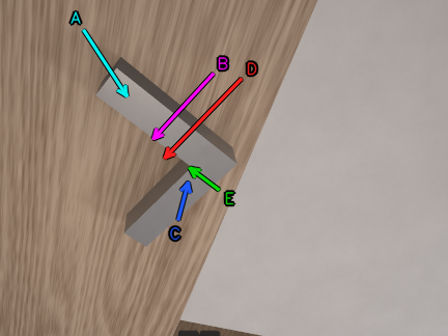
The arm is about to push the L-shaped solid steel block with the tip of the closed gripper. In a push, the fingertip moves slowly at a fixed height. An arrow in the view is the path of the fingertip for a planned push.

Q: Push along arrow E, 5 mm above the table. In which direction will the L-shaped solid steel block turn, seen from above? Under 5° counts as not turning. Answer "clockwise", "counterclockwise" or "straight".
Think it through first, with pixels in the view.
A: The push goes from [218, 189] to [190, 168].
In the view, it goes mostly left.
The center of mass is at [168, 159]. Projected to the push's height, it's at [168, 154].
The push's line passes through the center of mass.
Pushing left, through the center of mass, slides it with almost no turn.
Answer: straight
